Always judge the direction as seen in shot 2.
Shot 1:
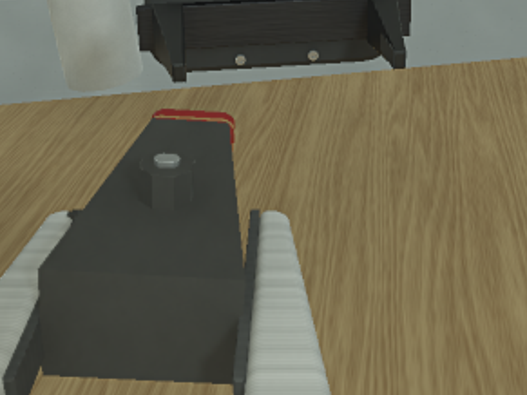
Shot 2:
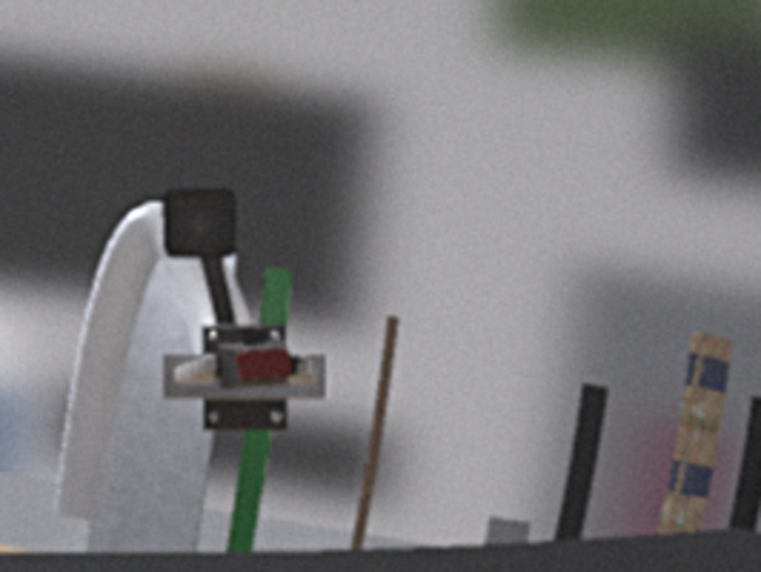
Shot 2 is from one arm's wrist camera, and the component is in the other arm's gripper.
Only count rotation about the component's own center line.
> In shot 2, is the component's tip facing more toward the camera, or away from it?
toward
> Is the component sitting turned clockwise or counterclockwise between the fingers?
counterclockwise
